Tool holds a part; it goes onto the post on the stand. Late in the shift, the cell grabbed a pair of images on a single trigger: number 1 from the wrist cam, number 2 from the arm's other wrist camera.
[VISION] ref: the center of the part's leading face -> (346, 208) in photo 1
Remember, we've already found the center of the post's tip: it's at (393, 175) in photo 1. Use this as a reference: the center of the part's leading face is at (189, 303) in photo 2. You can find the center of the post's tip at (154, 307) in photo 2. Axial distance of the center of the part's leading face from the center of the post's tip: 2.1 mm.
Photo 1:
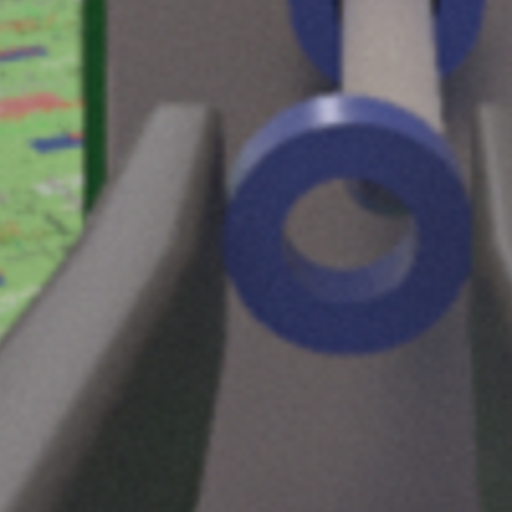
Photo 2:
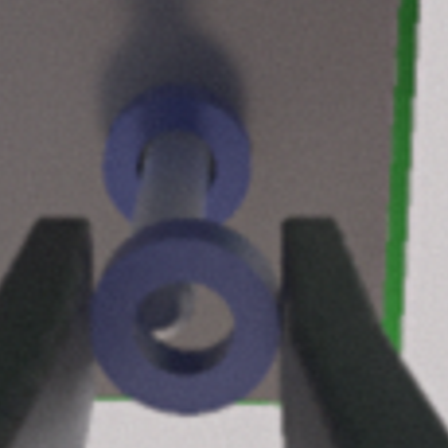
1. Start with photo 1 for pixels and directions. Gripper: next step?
Tilt the part's tail end 2 deg to the left, pivoting on its leading end. Move the part 2.8 mm to the right and 1.2 mm nearer to the camera. Then guide it straight on.
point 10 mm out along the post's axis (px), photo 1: (396, 242)
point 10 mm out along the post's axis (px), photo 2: (146, 361)
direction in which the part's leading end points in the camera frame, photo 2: [0.06, -0.29, 0.96]
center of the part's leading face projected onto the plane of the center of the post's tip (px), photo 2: (190, 293)
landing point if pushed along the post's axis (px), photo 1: (346, 194)
